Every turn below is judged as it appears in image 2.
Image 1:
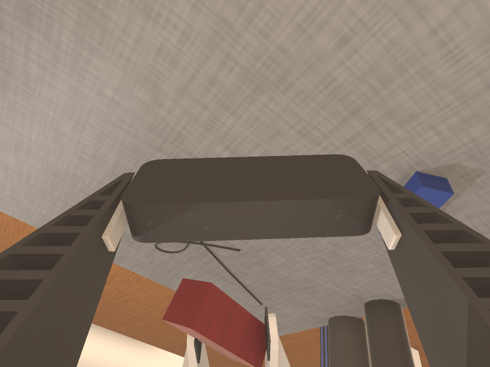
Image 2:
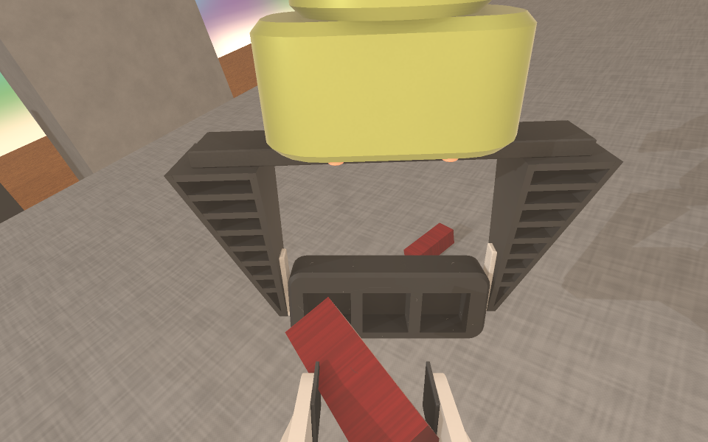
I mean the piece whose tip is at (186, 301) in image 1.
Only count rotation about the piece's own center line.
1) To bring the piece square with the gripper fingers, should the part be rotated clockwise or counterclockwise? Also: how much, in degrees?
Clockwise, 26°
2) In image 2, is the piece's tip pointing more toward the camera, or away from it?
Away
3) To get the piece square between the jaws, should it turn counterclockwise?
No
